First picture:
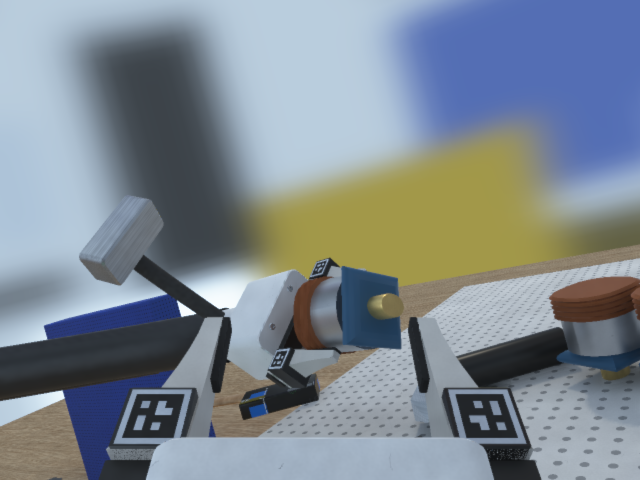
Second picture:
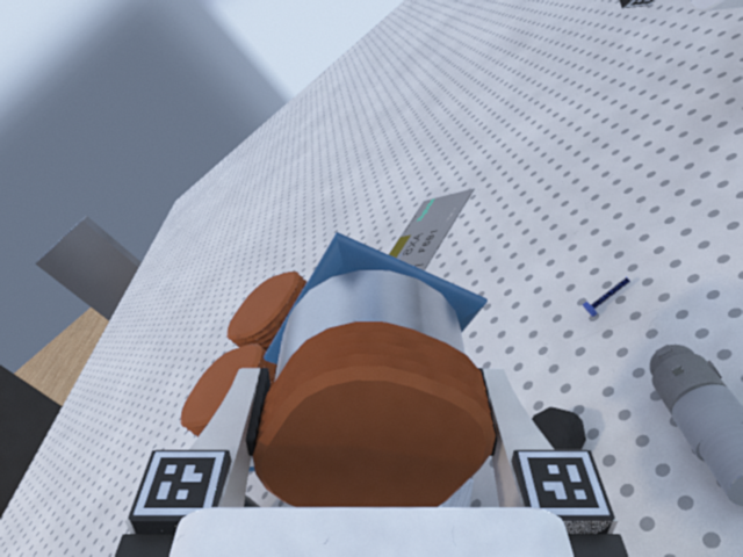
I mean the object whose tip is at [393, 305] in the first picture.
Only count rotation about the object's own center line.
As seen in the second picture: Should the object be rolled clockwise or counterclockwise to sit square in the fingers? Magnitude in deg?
28° counterclockwise

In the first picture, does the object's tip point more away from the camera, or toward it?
toward

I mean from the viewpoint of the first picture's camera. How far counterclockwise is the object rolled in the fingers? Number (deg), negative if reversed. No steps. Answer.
+28
